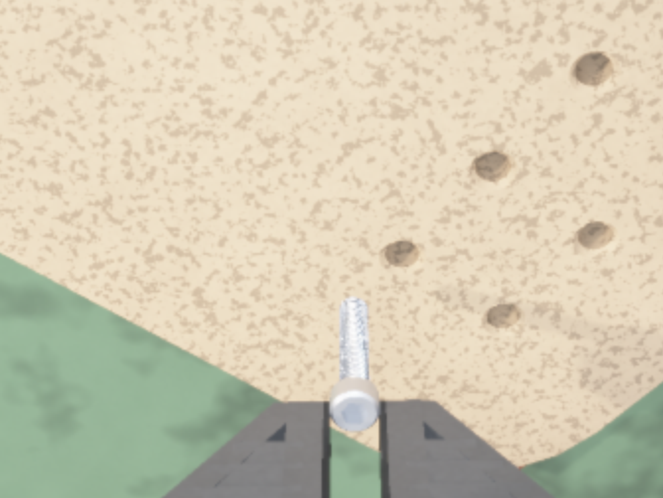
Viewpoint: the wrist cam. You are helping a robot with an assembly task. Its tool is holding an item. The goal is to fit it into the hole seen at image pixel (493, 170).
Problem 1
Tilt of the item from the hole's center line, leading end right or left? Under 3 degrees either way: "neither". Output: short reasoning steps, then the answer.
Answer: Leading end at (353, 308)
10 mm back along its center line: (354, 363)
If it were straight, that would be at (353, 376)
The difference has a component of 1.9 px right
At about 10.2 px/mm, that's 1.9 / 10.2 = 0.2 mm
Its back end leans asin(0.2 / 10) = 1° that way, so its leading end points left
So: neither

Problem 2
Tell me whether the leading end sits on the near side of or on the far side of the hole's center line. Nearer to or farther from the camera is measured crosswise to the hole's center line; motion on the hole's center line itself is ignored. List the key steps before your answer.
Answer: Leading end at (353, 308), hole at (493, 170)
Gap along the axis ≈ 7.5 mm
Pushed straight in, it lands at (353, 261)
Its miss has a component of 82.7 px to the far side
Scale that way ≈ 7.58 px/mm
Offset = 82.7 / 7.58 = 10.9 mm
So: far side

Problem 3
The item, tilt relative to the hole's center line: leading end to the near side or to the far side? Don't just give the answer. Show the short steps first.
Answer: If it were straight, the item would be seen about 42° from end-on
It's seen about 32° from end-on
Its back end leans 42 - 32 = 10° to the near side, so its leading end points to the far side
So: far side

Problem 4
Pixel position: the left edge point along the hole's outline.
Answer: (475, 171)

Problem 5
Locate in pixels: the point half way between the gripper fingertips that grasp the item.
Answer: (354, 424)

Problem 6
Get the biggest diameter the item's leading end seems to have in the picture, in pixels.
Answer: 29 px

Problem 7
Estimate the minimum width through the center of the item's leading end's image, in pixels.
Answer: 24 px

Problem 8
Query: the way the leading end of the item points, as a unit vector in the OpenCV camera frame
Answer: [-0.04, -0.58, 0.81]
